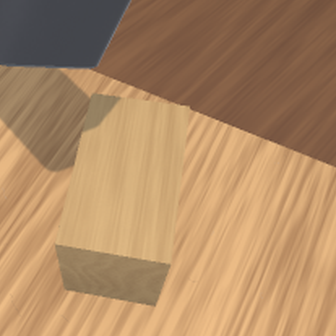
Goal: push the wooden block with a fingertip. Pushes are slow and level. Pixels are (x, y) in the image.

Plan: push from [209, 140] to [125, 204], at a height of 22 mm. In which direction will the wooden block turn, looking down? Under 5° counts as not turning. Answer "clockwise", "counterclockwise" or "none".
counterclockwise
